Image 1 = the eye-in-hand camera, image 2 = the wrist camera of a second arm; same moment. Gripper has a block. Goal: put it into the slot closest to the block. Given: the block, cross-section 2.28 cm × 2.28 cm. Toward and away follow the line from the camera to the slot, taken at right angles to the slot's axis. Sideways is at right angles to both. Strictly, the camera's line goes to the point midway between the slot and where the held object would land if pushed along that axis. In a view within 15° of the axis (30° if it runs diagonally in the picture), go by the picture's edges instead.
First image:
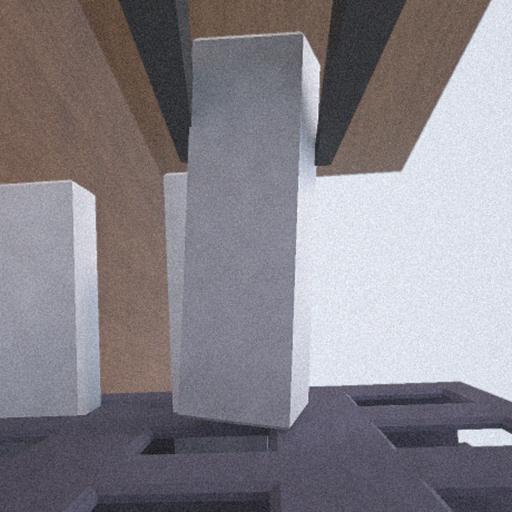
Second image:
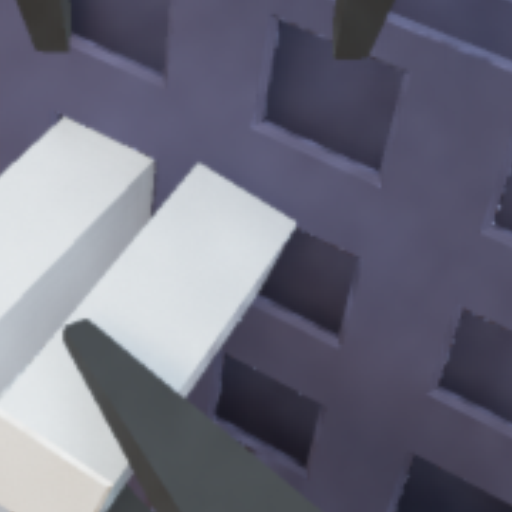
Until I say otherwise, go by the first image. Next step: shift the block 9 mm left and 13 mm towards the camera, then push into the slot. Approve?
Not yet. Swing the block's back end 5° left and 5° away from the camera, pivoting on its tip. Turn it 12° counterclockwise, as seen from its back end. Then make that move, and guide it straight in.
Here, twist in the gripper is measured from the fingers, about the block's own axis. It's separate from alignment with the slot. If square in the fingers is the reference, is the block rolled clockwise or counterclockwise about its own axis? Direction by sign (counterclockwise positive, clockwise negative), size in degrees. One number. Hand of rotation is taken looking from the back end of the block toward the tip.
-14
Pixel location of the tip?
(246, 411)
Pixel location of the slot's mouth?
(205, 437)
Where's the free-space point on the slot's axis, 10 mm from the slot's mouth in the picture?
(202, 385)
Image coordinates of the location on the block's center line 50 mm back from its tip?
(254, 178)
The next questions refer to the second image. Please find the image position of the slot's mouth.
(291, 276)
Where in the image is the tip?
(229, 228)
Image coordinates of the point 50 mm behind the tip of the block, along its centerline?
(113, 381)
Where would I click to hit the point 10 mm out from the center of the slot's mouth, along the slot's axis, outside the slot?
(267, 306)
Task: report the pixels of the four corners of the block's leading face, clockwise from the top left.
(201, 165), (294, 221), (256, 289), (169, 234)
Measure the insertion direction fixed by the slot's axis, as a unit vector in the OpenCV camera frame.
[0.56, -0.57, 0.60]
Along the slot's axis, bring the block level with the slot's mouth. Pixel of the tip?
(235, 221)
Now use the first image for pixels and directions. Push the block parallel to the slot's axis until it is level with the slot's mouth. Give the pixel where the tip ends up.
(247, 423)
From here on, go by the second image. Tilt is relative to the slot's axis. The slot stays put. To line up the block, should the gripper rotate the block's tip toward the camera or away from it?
Rotate the tip 7° toward the camera.
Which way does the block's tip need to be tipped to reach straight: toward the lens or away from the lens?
Toward the lens, by 7°.
